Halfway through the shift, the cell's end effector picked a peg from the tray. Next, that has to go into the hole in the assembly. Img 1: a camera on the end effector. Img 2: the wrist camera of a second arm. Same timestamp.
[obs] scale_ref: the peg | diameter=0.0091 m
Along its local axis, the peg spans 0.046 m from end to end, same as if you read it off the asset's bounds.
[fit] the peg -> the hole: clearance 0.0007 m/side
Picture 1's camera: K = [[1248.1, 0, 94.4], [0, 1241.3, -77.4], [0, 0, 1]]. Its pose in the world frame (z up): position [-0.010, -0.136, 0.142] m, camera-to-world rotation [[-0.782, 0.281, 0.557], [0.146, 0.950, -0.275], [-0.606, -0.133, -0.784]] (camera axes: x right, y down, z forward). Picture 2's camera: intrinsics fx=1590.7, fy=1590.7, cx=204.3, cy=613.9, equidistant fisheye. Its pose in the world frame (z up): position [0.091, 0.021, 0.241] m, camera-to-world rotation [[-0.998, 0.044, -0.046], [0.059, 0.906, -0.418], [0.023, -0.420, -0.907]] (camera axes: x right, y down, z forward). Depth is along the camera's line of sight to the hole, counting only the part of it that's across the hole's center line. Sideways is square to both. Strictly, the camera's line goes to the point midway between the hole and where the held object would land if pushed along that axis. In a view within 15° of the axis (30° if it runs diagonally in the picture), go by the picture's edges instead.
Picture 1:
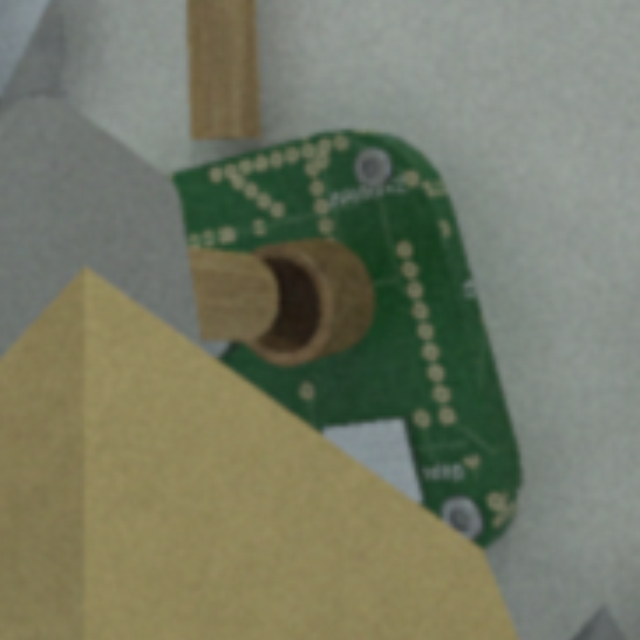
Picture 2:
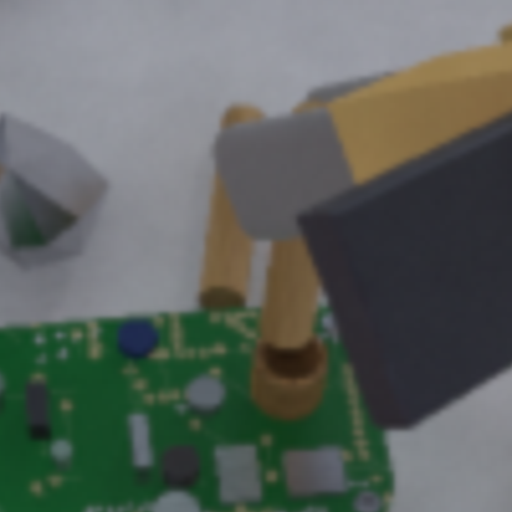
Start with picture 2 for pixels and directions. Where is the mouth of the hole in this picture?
(291, 354)
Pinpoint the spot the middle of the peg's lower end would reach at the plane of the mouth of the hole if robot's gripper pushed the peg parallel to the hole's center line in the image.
(283, 347)
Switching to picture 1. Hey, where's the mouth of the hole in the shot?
(278, 304)
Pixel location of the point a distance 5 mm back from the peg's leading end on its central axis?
(217, 295)
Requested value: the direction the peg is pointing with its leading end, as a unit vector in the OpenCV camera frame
[0.57, 0.27, 0.77]
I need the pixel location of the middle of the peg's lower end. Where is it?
(240, 297)
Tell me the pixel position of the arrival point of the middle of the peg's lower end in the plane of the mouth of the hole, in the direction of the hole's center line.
(266, 291)
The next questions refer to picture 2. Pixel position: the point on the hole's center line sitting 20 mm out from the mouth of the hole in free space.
(299, 285)
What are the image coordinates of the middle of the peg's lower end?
(285, 328)
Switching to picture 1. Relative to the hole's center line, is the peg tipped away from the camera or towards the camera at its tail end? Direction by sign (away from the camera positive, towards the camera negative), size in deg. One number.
-3.9
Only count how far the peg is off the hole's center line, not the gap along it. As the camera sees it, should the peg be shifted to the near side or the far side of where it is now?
the near side
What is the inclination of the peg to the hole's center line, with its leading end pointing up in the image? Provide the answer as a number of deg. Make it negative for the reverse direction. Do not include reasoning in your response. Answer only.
-7.2
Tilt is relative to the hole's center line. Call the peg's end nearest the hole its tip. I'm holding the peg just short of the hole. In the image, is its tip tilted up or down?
Down
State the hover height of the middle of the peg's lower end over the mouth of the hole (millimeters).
6
